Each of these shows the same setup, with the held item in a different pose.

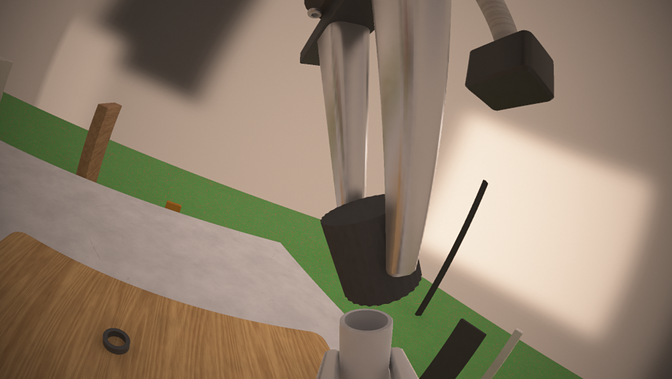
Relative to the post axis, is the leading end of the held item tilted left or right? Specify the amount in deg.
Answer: Right, 15.2°

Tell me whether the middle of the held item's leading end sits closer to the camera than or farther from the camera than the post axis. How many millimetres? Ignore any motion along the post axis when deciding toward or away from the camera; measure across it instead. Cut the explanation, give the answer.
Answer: Closer, 1.4 mm

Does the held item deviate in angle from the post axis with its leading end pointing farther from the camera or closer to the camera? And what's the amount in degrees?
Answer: Farther, 10.3°
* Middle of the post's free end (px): (366, 319)
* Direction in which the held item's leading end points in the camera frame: [0.28, 0.94, 0.16]
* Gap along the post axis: 12.9 mm

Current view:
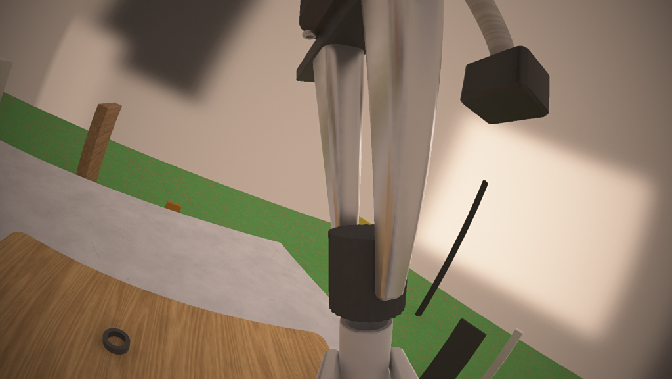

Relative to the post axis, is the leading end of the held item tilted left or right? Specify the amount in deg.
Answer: 0.0°

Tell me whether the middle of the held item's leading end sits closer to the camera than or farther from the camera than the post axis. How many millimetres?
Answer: 0.0 mm

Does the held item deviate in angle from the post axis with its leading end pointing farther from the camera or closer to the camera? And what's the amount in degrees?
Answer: 0.0°
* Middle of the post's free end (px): (366, 319)
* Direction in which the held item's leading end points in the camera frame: [0.00, 1.00, 0.03]
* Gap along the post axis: 5.1 mm

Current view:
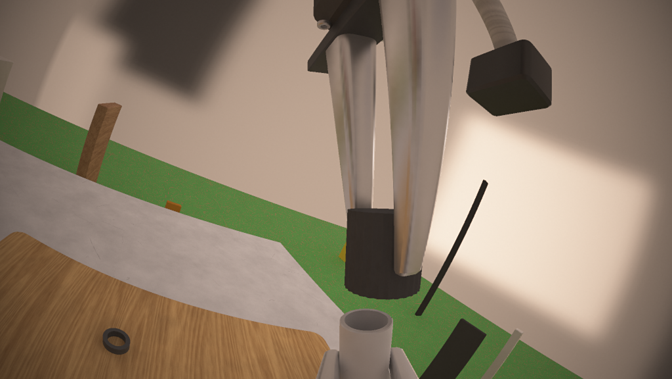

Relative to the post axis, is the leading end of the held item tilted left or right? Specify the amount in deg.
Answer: Left, 1.7°

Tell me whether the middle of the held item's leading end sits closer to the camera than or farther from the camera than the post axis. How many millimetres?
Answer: Farther, 2.2 mm

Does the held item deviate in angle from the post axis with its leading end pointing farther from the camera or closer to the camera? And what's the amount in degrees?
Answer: Closer, 2.8°
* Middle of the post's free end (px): (366, 319)
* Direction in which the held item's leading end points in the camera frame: [-0.04, 1.00, -0.01]
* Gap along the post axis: 10.3 mm

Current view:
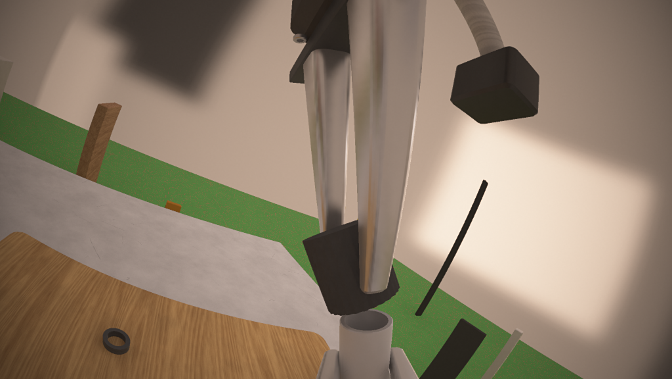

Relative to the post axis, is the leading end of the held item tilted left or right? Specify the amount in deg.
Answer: Right, 20.1°

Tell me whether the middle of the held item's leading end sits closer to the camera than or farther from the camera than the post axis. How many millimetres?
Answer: Farther, 1.7 mm

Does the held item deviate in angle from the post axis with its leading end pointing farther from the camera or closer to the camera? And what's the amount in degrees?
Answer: Closer, 4.3°
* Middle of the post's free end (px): (366, 319)
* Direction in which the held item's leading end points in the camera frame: [0.33, 0.94, -0.08]
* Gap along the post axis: 6.6 mm

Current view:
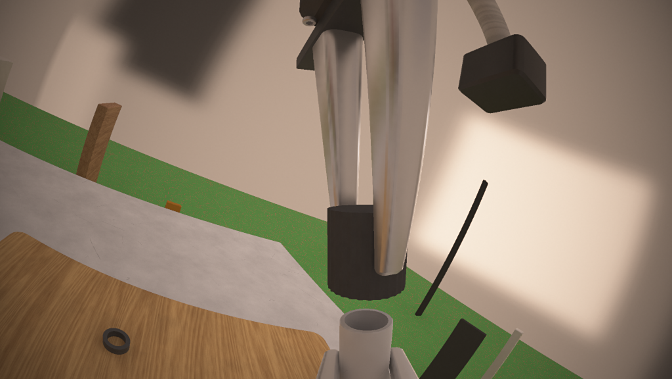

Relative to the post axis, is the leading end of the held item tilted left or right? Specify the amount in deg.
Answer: 0.0°

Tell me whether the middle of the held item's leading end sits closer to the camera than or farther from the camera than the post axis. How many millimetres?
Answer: Farther, 0.6 mm

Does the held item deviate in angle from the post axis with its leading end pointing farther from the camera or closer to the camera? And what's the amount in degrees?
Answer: 0.0°
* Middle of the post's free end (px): (366, 319)
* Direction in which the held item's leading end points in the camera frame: [0.00, 1.00, 0.03]
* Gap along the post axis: 11.2 mm

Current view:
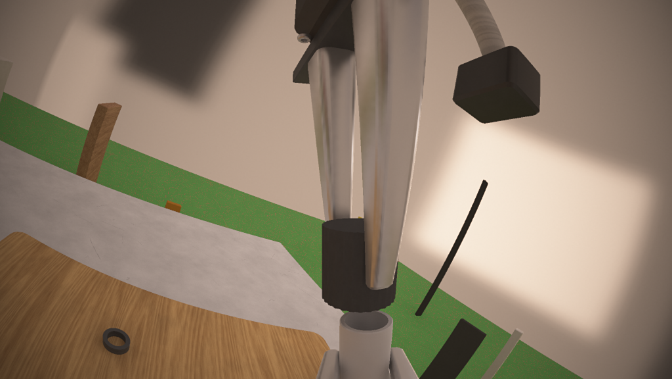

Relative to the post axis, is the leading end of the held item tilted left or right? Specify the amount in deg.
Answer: Left, 0.9°

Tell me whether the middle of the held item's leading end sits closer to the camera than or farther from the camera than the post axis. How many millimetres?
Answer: Farther, 3.9 mm

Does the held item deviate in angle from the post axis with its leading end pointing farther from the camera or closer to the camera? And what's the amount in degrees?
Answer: Farther, 1.6°
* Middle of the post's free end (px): (366, 319)
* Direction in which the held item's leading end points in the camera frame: [-0.01, 1.00, 0.06]
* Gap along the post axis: 6.3 mm

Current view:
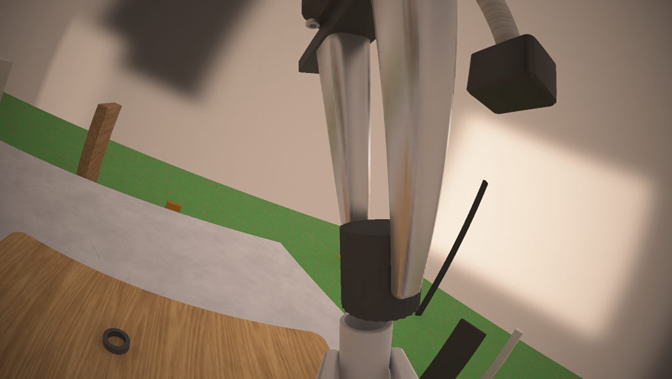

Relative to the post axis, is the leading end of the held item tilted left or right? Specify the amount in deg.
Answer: Right, 1.2°

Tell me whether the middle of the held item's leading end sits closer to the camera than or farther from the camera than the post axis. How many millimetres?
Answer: Closer, 2.0 mm

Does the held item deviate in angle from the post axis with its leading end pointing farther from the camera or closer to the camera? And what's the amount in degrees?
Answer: Farther, 1.6°
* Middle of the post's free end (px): (366, 319)
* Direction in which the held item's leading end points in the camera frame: [0.02, 1.00, 0.06]
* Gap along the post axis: 6.9 mm
